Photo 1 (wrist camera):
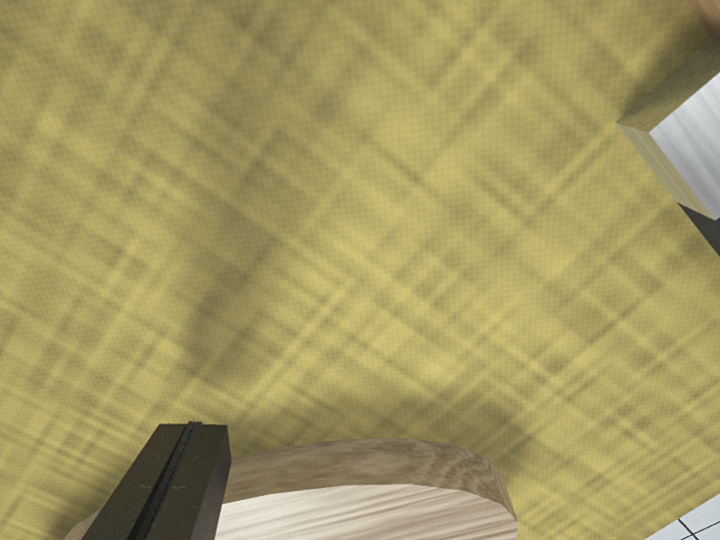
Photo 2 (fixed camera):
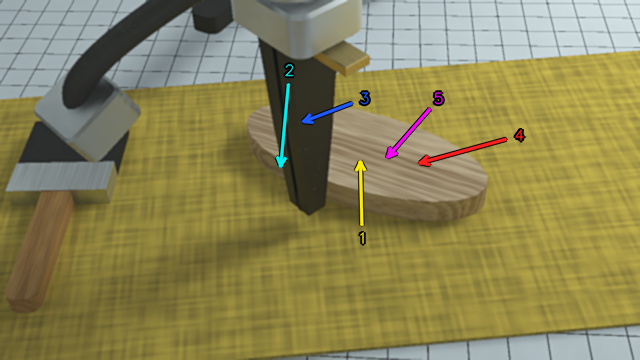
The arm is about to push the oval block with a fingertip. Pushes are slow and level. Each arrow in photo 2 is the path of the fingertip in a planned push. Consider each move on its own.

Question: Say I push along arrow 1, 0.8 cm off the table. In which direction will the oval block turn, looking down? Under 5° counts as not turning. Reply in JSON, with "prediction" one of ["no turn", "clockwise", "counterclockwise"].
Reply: {"prediction": "no turn"}

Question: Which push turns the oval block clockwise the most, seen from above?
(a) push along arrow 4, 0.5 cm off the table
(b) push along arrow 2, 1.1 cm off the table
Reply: (a)
